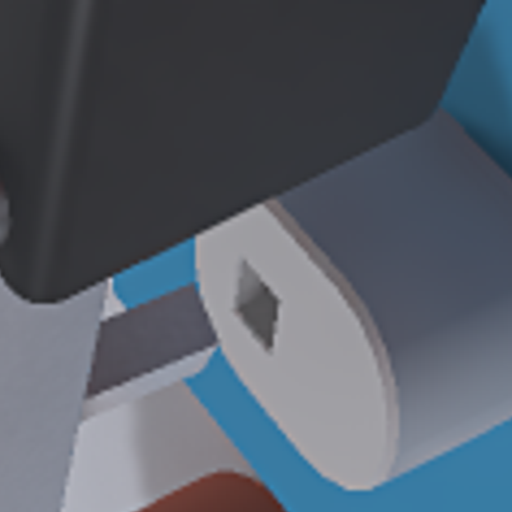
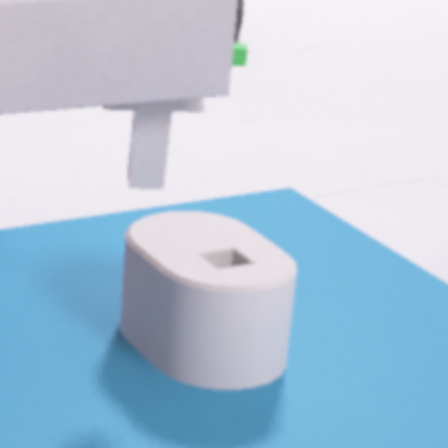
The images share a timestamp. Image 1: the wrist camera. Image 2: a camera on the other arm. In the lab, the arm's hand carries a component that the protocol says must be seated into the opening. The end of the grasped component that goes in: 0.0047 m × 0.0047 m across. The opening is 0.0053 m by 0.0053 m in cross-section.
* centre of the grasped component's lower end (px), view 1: [199, 326]
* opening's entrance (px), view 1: [254, 305]
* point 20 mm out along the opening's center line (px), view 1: [32, 415]
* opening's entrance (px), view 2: [225, 258]
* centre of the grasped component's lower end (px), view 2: [144, 182]
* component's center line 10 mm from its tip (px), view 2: [151, 115]
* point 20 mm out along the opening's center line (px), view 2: [238, 121]
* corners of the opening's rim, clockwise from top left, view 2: [198, 253], [233, 248], [253, 262], [218, 268]
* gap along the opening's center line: 10.1 mm
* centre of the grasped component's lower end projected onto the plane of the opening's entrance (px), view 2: [140, 248]
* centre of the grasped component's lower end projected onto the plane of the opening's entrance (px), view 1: [320, 266]
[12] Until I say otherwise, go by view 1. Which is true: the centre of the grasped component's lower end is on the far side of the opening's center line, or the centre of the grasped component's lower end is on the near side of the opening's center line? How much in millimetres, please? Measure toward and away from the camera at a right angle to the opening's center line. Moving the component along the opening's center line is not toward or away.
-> 11.5 mm to the near side
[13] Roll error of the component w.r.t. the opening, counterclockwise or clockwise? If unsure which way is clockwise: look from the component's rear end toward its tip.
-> clockwise
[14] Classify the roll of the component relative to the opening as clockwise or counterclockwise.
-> clockwise
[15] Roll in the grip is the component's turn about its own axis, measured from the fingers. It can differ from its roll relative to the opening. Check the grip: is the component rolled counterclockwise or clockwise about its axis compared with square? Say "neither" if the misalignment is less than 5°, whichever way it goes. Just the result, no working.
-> clockwise
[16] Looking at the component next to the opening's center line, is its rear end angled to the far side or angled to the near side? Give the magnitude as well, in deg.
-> 3° to the far side
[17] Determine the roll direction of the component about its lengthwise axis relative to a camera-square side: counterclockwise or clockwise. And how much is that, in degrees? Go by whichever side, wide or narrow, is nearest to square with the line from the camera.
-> Can't tell exactly from this view: somewhere between 3° counterclockwise and 33° counterclockwise. I'd look again from closer, or from another side.
